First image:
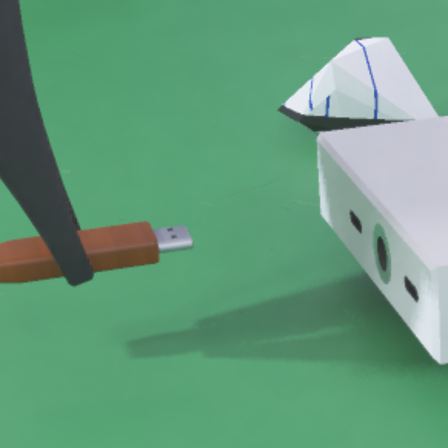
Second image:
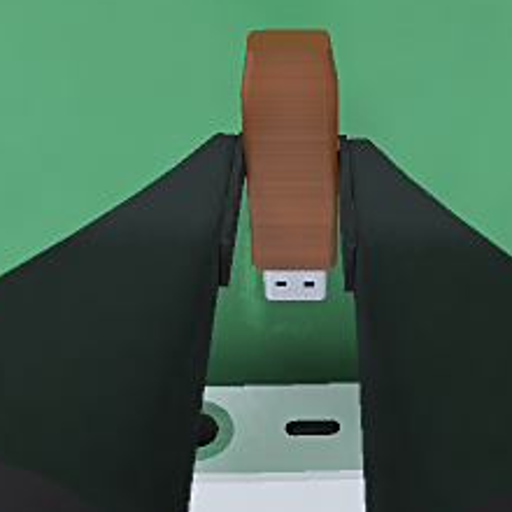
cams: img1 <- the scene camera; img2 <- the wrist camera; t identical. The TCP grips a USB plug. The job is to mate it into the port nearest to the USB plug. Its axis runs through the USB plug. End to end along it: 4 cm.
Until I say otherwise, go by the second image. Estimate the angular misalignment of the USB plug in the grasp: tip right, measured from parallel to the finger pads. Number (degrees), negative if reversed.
3
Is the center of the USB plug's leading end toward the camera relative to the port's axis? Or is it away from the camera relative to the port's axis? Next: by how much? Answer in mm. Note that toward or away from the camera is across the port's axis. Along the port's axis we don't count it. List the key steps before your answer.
The second image: tip at (295, 294), port at (312, 427)
The first image: tip at (189, 236), port at (355, 221)
Let g be the gap along the axis, d the offset away from the second image's camera, and s the offset to the right in the second image
s ≈ -2.0 mm
In the second image it looks 17.7 mm out along the axis: 0.57 g + 0.82 d + 0.01 s = 17.7
In the first image it looks 32.9 mm out along the axis: 0.97 g + 0.09 d + 0.23 s = 32.9
Solving: g = 34.6 mm, d = -2.5 mm
Answer: 2.5 mm toward
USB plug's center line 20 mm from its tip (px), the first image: (87, 251)
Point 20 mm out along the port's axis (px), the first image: (260, 235)
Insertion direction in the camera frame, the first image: [0.95, -0.17, 0.27]
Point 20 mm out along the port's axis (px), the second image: (311, 348)
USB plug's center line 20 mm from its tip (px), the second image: (292, 179)
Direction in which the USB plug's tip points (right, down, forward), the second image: [0.02, 0.77, 0.64]
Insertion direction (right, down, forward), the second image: [0.02, 0.77, 0.64]
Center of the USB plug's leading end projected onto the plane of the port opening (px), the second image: (300, 441)
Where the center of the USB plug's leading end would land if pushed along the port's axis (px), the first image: (357, 212)
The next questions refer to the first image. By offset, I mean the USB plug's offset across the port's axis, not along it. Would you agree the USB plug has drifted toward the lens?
Yes
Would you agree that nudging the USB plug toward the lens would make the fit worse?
Yes
